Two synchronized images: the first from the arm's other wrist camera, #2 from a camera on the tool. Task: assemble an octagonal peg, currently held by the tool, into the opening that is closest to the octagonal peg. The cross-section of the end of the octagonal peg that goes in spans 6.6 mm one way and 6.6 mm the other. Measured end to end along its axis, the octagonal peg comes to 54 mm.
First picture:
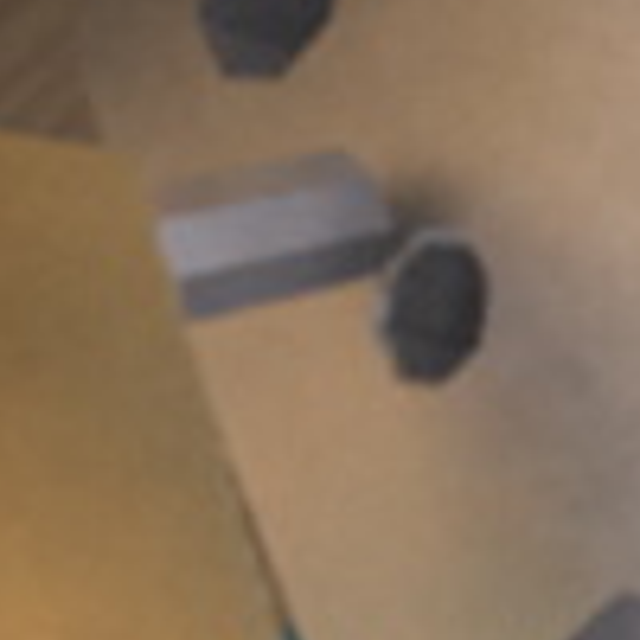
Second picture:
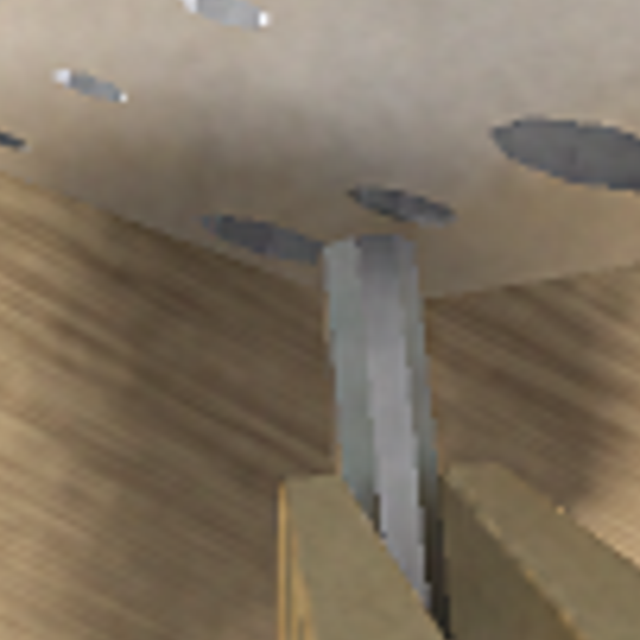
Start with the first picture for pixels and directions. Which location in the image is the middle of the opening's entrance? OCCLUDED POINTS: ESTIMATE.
(430, 308)
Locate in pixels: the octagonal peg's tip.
(344, 216)
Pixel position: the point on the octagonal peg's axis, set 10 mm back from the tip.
(193, 250)
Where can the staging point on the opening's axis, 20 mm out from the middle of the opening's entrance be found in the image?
(130, 224)
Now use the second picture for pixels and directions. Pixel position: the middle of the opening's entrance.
(403, 206)
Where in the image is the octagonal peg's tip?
(365, 250)
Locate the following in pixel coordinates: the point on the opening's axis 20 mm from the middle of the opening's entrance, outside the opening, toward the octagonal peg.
(322, 485)
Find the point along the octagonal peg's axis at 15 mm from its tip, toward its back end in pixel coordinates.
(384, 453)
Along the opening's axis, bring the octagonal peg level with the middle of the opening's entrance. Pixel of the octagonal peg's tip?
(373, 220)
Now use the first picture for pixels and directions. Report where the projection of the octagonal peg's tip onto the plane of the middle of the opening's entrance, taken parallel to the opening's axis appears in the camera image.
(375, 225)
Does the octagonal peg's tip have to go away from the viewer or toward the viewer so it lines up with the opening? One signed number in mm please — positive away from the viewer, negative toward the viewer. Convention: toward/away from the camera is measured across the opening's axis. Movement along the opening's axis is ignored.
-5.3
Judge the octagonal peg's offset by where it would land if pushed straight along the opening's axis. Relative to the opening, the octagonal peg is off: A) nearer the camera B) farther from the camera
B
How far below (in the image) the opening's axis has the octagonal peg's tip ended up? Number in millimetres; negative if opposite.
-3.2
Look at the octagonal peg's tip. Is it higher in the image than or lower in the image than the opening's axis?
Higher
